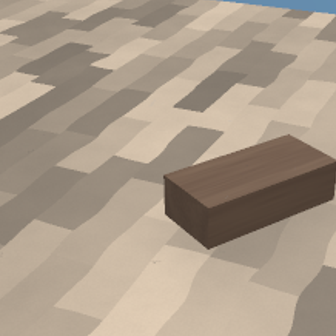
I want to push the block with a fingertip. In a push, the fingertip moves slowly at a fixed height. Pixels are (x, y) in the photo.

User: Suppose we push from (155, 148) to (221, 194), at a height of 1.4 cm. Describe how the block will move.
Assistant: It slides, and turns counterclockwise by about 35° (seen from above).
